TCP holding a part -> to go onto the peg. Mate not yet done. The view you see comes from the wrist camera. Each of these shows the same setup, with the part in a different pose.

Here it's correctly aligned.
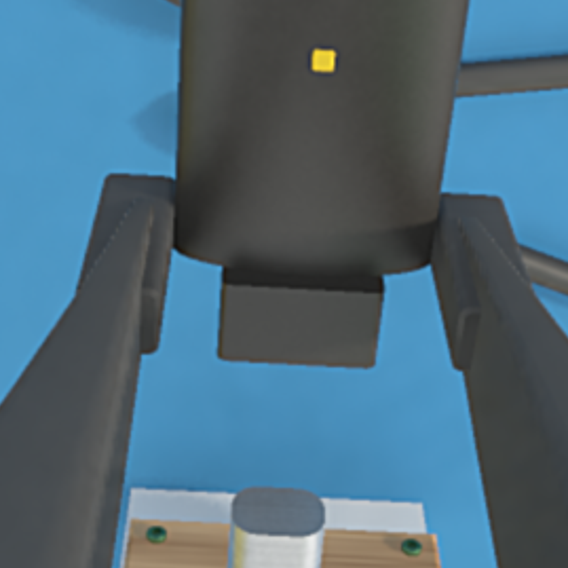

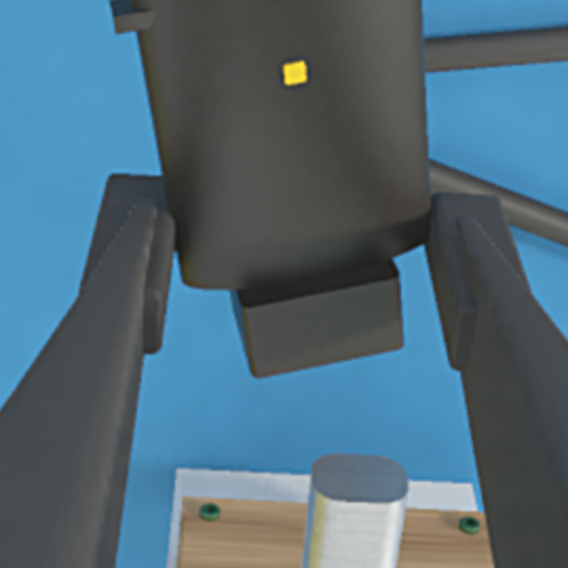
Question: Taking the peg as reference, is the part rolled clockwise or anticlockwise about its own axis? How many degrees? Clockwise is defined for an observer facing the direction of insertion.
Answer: anticlockwise, 11°
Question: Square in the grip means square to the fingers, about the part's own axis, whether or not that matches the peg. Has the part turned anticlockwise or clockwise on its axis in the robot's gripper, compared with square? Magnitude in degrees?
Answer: anticlockwise, 11°
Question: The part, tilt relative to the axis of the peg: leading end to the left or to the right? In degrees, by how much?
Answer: right, 9°
